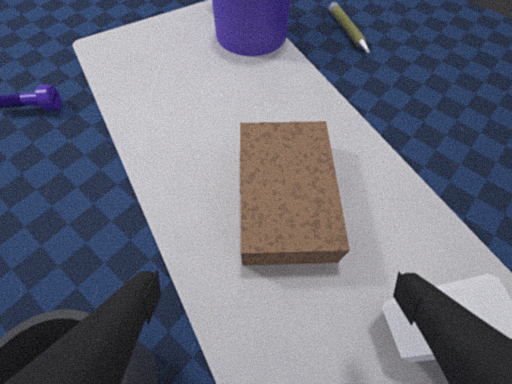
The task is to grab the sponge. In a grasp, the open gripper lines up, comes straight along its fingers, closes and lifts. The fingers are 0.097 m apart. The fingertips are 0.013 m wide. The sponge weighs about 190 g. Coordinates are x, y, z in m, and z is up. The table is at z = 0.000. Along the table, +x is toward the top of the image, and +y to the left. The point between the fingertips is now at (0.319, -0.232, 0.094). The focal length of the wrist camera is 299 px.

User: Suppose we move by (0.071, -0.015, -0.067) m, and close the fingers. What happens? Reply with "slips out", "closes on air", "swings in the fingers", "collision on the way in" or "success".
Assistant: success

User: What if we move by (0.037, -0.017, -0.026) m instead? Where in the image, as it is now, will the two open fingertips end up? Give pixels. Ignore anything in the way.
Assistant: (214, 223) and (391, 224)

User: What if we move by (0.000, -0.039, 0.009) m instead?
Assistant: (254, 278) and (504, 279)

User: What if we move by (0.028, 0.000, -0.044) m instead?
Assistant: (187, 248) and (353, 249)

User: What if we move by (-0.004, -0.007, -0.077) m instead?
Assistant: (203, 313) and (356, 314)
